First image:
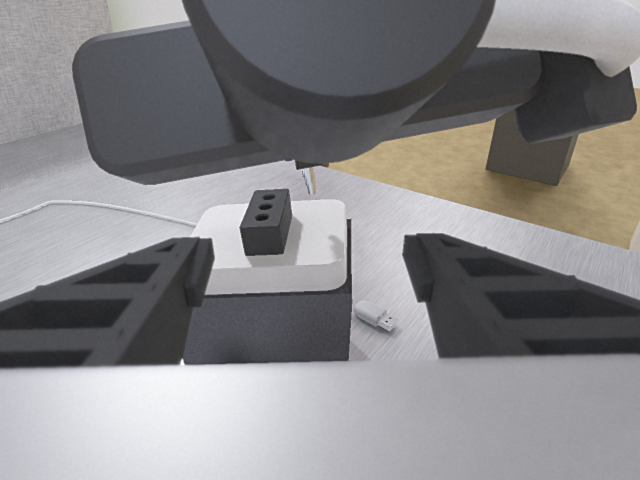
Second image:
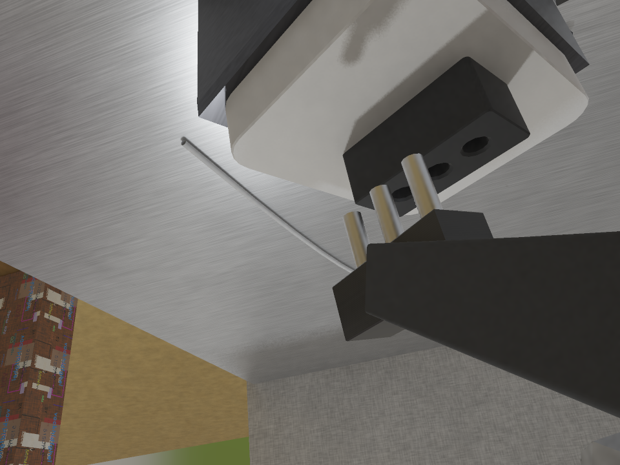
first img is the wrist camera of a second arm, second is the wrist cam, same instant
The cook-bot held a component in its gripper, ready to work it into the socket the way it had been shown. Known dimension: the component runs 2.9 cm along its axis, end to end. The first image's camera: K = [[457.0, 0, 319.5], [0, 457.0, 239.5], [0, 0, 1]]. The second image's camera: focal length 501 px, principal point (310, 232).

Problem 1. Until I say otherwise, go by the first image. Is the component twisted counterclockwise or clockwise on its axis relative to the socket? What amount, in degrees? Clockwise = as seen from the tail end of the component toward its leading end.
12° counterclockwise
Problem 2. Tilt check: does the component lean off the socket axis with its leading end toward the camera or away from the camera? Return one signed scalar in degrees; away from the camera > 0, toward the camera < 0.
-1
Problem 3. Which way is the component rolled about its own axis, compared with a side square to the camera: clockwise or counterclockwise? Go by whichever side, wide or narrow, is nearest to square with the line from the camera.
Counterclockwise
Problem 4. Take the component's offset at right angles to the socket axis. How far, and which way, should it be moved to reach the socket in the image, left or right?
25 mm left
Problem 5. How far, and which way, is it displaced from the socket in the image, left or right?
25 mm right
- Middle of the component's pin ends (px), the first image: (309, 183)
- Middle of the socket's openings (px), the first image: (265, 206)
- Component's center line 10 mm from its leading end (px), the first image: (306, 165)
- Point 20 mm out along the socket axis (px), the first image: (260, 172)
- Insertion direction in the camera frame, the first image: [0.09, 0.85, 0.51]
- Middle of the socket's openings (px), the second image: (438, 171)
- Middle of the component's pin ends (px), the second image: (379, 190)
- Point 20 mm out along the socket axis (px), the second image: (461, 238)
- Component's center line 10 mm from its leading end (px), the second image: (392, 228)
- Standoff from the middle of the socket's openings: 11 mm
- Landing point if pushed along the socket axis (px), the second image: (368, 152)
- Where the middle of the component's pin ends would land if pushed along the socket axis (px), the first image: (311, 201)
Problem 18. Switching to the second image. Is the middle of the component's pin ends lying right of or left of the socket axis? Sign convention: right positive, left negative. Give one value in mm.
-15
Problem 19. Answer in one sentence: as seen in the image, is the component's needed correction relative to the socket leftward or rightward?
Its needed correction is rightward.
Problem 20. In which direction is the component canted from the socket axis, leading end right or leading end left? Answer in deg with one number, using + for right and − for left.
-1
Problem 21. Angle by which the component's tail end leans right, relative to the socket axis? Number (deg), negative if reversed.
1
